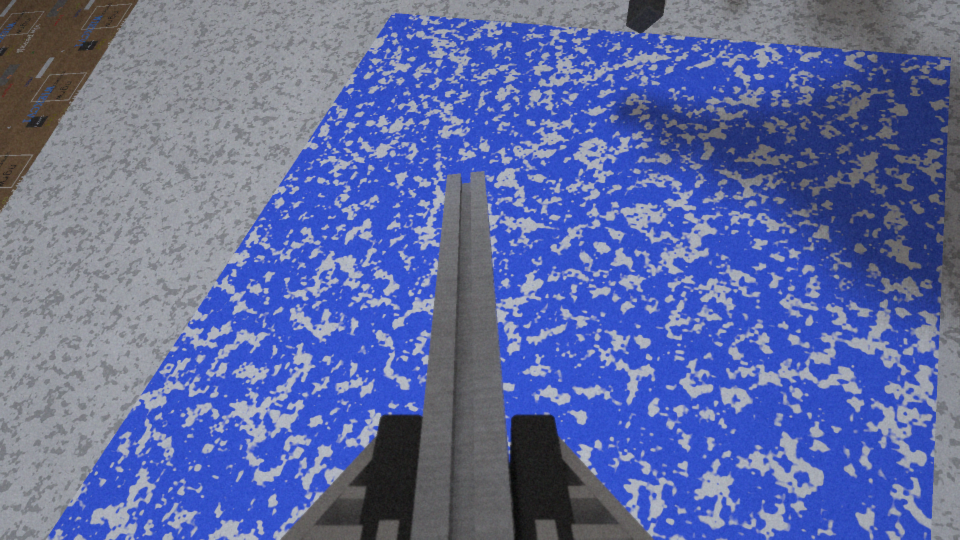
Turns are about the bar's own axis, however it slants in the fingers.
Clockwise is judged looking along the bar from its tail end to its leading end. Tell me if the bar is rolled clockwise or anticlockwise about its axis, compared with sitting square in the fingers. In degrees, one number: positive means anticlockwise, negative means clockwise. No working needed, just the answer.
6
